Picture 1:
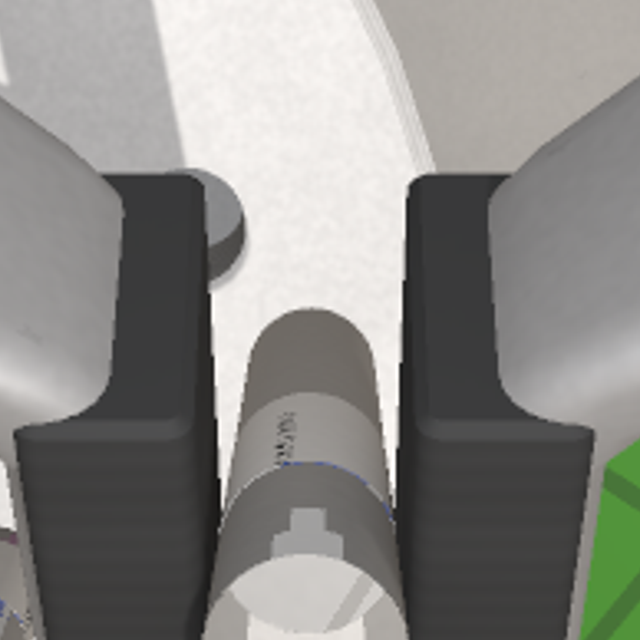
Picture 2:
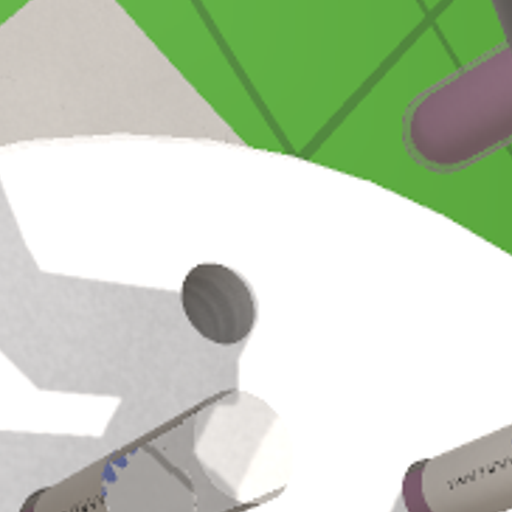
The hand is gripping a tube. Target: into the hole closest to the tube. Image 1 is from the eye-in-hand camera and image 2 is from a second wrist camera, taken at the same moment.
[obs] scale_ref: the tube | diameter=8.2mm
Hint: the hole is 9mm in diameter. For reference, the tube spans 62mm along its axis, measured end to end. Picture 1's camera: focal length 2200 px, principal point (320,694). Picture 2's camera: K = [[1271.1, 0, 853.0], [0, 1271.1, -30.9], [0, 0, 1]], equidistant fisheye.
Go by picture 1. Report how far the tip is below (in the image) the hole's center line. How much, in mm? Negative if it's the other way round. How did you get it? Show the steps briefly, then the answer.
Tip at (311,360), hole at (188,227)
Gap along the axis ≈ 27.0 mm
Pushed straight in, it lands at (301,306)
Its miss has a component of 79.5 px toward the bottom of the picture
Scale that way ≈ 13.09 px/mm
Offset = 79.5 / 13.09 = 6.1 mm
Answer: 6.1
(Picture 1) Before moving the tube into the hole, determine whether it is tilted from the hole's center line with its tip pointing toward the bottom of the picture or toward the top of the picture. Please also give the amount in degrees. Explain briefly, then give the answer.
Tip at (311,360)
50 mm back along its center line: (307,571)
If it were straight, that would be at (345,534)
The difference has a component of 36.6 px toward the bottom of the picture
At about 21.86 px/mm, that's 36.6 / 21.86 = 1.7 mm
Its rear end leans asin(1.7 / 50) = 2° that way, so its tip points toward the top of the picture
Answer: up, 2°
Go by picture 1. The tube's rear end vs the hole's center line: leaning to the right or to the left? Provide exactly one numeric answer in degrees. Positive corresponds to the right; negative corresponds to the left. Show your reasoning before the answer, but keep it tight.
Tip at (311,360)
50 mm back along its center line: (307,571)
If it were straight, that would be at (345,534)
The difference has a component of 38.5 px to the left
At about 22.45 px/mm, that's 38.5 / 22.45 = 1.7 mm
Its rear end leans asin(1.7 / 50) = 2° that way, so its tip points to the right
Answer: -2
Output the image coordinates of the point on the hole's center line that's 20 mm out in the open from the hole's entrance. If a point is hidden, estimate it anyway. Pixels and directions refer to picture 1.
(181,255)
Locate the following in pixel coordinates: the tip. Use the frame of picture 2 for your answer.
(417,145)
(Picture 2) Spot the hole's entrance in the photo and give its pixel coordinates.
(218,303)
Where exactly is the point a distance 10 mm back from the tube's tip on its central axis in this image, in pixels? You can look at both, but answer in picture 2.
(486,104)
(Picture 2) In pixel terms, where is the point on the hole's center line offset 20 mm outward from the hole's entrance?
(322,233)
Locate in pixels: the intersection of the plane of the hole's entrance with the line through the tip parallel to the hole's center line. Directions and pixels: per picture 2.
(269,246)
